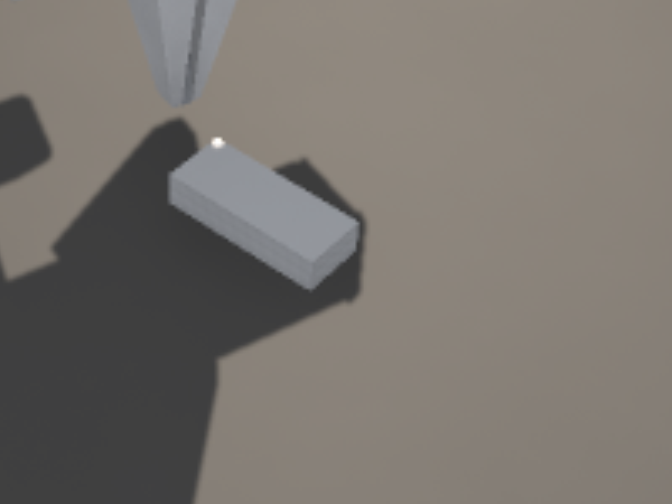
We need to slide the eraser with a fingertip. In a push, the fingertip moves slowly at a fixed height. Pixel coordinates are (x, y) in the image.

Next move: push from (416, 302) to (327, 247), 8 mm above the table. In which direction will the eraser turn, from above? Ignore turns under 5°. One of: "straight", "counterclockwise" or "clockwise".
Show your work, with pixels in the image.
In the image, it goes mostly left.
The center of mass is at (262, 212).
The push's line passes through the center of mass.
Pushing left, through the center of mass, slides it with almost no turn.
Answer: straight
